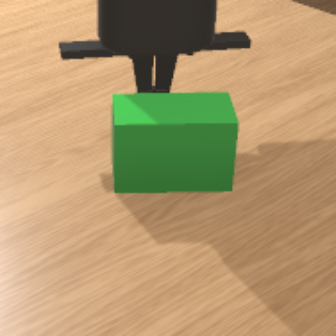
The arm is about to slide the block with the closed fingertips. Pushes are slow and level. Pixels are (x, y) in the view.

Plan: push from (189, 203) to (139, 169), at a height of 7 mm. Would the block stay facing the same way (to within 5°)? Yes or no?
No
